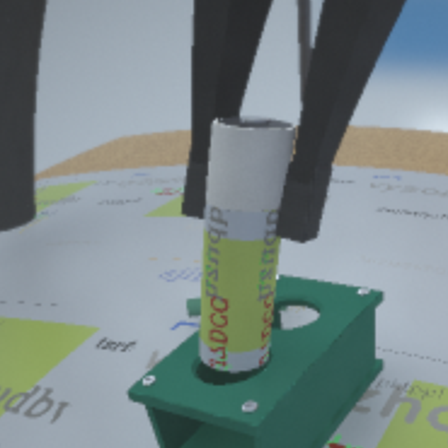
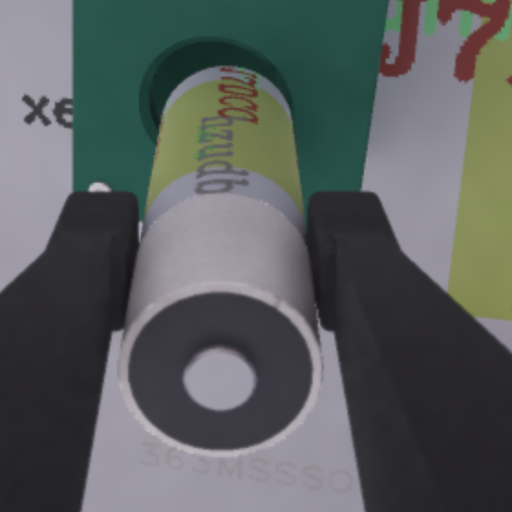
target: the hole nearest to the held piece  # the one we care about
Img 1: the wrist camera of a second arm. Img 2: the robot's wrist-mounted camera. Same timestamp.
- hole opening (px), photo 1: (231, 360)
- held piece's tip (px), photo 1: (234, 354)
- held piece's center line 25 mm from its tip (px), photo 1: (238, 279)
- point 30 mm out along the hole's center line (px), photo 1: (215, 274)
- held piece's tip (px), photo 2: (226, 128)
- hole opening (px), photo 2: (215, 109)
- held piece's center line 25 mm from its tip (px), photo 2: (225, 192)
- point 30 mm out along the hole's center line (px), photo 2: (175, 203)
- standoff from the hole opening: 4 mm
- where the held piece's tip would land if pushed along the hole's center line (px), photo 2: (230, 117)
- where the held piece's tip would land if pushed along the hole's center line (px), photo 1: (236, 364)
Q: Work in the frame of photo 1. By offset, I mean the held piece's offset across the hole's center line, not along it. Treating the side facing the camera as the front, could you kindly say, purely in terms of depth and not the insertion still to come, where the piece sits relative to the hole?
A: In front of it
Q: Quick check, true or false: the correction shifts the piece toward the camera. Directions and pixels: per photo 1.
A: False
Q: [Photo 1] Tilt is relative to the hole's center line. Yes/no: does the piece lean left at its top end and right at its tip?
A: no
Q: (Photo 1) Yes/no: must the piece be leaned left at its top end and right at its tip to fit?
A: yes
